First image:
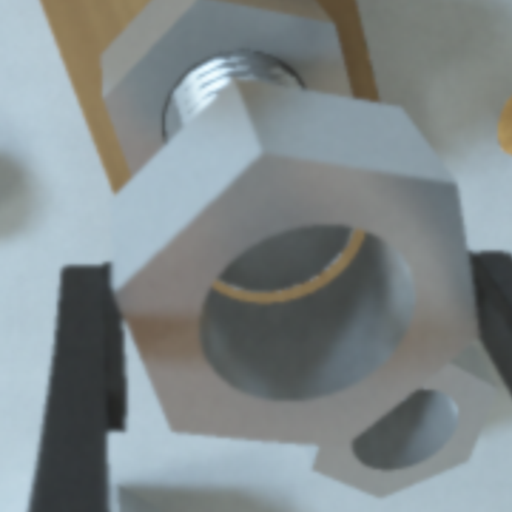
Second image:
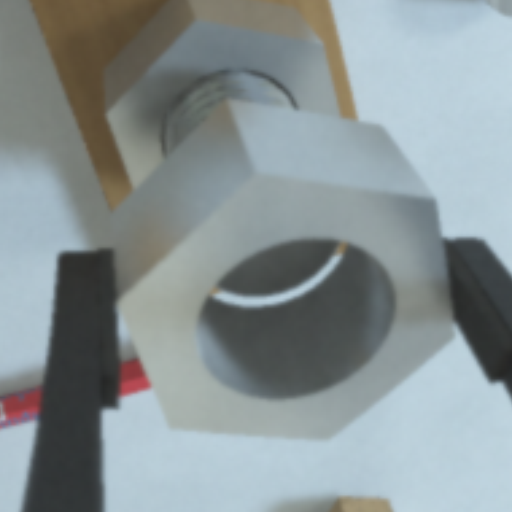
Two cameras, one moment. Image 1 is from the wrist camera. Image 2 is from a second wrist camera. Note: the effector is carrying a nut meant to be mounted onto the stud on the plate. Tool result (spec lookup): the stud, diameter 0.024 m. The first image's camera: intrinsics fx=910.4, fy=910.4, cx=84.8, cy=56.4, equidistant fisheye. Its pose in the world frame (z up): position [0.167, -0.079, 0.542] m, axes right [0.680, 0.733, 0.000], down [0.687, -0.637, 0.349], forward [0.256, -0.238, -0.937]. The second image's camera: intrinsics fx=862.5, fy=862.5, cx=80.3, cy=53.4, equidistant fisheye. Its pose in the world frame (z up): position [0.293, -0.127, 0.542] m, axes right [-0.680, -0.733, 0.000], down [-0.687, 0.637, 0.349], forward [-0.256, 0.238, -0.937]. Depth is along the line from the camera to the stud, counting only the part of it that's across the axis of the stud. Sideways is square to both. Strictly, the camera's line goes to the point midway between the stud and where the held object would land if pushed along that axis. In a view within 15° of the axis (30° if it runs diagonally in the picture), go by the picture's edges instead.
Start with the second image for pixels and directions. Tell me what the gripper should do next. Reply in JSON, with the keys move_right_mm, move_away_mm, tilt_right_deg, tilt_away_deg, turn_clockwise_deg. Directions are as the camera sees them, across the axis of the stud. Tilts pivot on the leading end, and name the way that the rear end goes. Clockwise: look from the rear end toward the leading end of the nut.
{"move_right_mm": 0.2, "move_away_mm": 0.2, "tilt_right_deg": 0, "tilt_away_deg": 0, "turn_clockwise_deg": 0}
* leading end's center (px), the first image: [277, 225]
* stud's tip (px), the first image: [274, 223]
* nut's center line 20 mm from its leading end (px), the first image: [308, 317]
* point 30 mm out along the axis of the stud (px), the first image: [326, 371]
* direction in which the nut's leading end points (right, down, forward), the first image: [0.01, -0.35, 0.94]
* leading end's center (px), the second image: [266, 234]
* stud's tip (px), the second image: [267, 234]
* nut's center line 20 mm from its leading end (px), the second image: [297, 322]
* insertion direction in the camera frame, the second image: [0.00, -0.35, 0.94]
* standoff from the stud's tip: 0.3 mm
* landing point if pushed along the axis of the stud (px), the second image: [265, 233]
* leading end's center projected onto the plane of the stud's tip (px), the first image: [276, 224]
